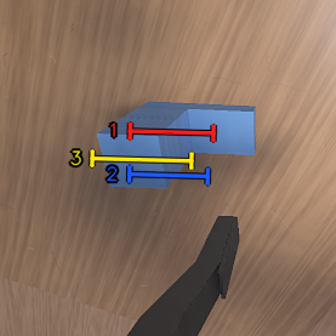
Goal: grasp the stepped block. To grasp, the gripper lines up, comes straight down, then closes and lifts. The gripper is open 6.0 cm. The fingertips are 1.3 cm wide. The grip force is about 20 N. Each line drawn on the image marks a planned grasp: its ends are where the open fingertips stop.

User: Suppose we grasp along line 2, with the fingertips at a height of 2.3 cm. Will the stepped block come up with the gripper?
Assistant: No
